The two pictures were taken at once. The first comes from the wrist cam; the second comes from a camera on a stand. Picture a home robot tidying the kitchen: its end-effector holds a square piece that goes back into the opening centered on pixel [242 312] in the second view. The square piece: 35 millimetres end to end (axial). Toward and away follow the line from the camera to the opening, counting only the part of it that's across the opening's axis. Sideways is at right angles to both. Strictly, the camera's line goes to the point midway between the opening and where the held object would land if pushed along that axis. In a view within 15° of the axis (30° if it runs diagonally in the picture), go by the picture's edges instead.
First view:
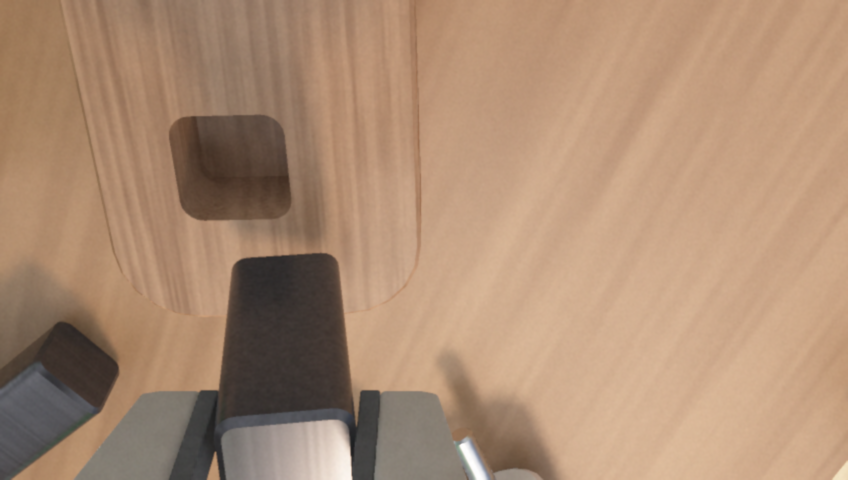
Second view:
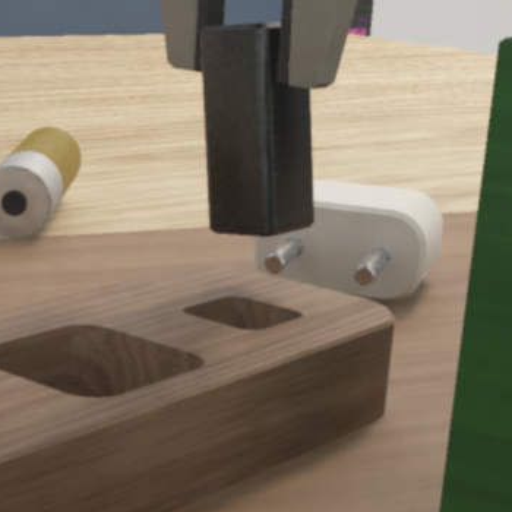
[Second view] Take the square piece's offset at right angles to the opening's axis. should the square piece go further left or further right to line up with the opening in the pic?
further left
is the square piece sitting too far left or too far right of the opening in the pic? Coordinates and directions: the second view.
too far right
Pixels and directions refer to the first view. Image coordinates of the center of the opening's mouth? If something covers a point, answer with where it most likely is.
[231, 169]
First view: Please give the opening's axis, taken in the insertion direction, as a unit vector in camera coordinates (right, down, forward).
[0.00, -0.48, 0.88]
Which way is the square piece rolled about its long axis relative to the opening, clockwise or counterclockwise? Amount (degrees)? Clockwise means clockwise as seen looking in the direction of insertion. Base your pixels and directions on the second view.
1° clockwise
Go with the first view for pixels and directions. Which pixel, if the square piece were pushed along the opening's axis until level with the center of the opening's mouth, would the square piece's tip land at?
[297, 260]
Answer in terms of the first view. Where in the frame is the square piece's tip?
[288, 298]
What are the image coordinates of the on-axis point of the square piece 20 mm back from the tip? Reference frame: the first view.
[288, 385]
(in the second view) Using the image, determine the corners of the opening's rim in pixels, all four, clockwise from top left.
[174, 310], [233, 294], [310, 314], [253, 332]
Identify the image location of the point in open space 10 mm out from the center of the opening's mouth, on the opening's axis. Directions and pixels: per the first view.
[216, 200]
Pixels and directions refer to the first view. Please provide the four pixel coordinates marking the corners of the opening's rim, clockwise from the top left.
[165, 116], [282, 114], [293, 218], [183, 221]
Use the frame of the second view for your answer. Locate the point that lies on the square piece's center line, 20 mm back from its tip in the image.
[257, 113]
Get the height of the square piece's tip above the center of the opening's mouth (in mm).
10.4
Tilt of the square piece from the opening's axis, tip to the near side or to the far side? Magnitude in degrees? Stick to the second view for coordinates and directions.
4° to the near side
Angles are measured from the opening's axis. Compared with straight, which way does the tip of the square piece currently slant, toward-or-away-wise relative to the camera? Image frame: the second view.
Toward the camera
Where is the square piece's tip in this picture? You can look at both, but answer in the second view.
[262, 229]
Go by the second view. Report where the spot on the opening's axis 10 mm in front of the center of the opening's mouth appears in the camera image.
[247, 253]
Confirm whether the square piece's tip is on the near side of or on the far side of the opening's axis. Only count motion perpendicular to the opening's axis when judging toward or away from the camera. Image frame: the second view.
Far side
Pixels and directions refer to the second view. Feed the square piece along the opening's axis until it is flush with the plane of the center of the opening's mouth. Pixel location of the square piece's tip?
[257, 287]
